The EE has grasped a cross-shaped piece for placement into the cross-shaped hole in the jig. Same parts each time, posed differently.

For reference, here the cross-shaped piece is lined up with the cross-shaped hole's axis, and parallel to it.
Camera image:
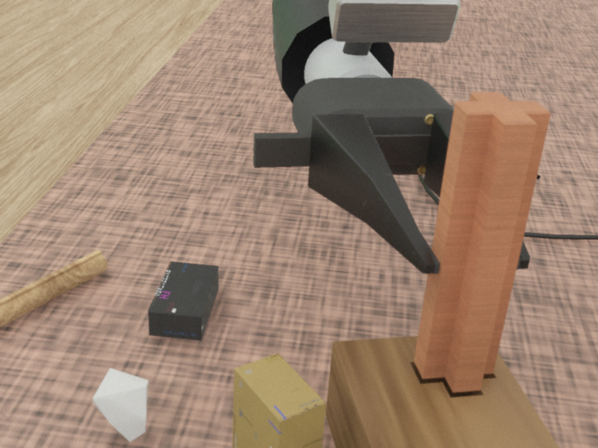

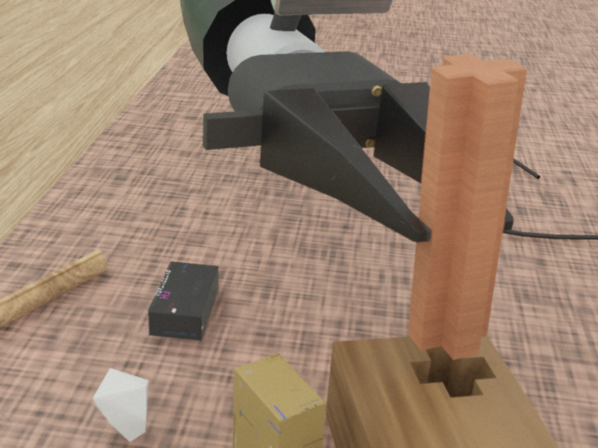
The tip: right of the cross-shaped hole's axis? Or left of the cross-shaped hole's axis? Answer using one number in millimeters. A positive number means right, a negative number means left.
-4.5

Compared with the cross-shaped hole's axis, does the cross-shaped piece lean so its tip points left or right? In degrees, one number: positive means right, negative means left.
3

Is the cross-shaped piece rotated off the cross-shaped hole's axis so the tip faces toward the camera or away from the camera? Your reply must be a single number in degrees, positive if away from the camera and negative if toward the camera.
1

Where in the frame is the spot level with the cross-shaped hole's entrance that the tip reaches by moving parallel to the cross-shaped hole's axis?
(442, 361)

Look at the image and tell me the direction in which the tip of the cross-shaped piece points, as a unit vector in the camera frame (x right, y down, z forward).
[-0.01, 0.87, 0.48]

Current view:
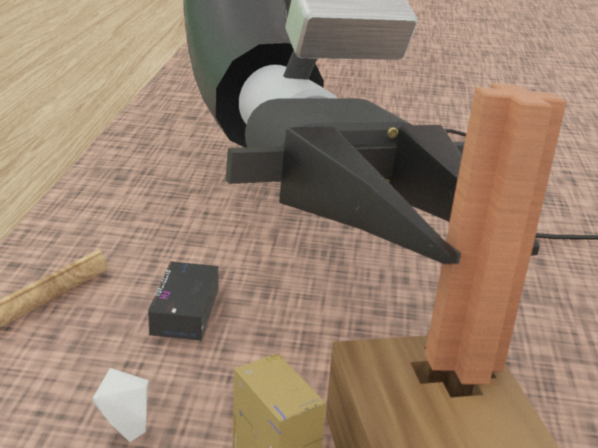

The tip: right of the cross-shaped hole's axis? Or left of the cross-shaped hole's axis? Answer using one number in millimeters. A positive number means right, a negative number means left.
3.6

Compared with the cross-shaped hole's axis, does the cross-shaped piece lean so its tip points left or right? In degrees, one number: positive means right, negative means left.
-1

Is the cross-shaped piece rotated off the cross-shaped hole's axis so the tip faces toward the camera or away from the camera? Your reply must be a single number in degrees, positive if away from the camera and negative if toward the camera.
-7

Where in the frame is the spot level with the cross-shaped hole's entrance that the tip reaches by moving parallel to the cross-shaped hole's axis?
(462, 367)

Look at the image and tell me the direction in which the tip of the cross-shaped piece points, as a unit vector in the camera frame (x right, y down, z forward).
[-0.10, 0.92, 0.38]

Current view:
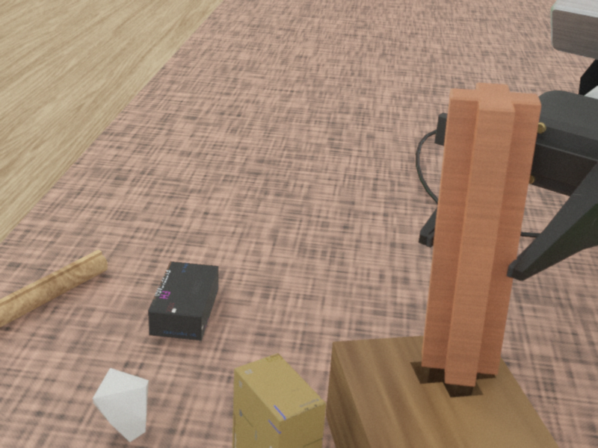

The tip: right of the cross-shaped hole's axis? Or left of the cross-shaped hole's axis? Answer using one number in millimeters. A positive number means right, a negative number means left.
1.8

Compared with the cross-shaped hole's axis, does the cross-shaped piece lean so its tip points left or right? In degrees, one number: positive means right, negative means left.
3

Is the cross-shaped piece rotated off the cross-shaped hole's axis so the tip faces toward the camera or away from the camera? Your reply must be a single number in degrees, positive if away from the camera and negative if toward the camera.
-1

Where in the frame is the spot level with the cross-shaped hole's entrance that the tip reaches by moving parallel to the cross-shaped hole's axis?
(457, 369)

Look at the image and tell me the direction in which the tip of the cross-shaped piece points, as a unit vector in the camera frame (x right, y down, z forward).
[-0.02, 0.89, 0.45]
